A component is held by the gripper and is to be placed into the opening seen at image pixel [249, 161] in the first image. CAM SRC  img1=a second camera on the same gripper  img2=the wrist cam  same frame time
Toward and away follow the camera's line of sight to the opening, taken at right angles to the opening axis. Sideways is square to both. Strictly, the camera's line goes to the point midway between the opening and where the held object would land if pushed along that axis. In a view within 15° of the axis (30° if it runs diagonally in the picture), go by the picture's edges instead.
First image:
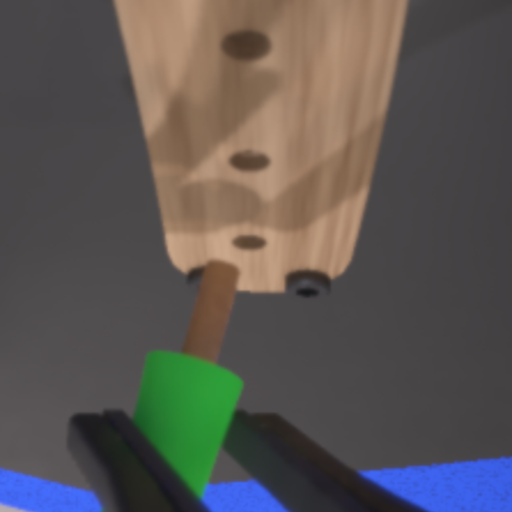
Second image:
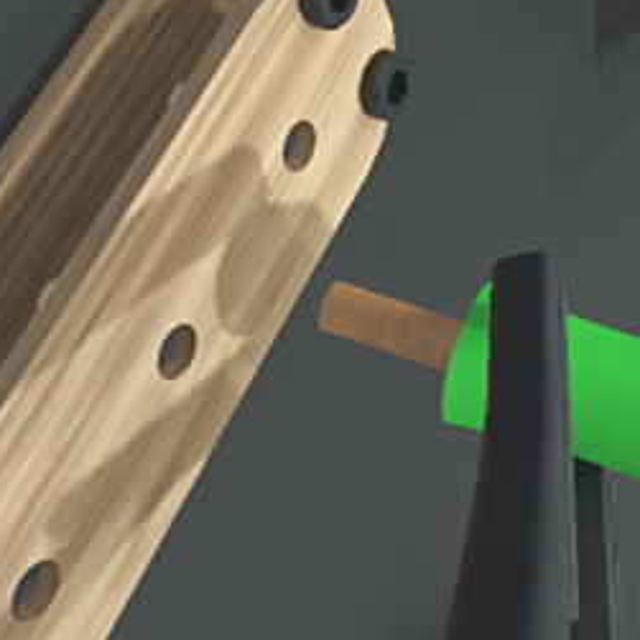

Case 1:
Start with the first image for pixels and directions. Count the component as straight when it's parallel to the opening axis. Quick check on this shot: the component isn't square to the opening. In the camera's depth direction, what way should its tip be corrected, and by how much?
Away from the camera, 4°
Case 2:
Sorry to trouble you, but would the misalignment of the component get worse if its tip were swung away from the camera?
No
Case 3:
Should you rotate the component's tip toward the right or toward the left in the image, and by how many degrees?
Toward the left, 13°
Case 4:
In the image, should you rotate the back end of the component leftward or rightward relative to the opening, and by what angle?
Rightward, 13°
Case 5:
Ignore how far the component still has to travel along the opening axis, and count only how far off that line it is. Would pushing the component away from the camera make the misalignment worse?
Yes
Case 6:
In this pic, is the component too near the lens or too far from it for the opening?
Too far
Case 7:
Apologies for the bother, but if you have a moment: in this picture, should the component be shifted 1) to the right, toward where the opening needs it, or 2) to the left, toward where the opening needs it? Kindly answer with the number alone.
1
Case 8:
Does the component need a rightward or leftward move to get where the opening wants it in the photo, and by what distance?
Rightward, 3 mm
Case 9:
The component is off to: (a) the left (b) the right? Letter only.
a
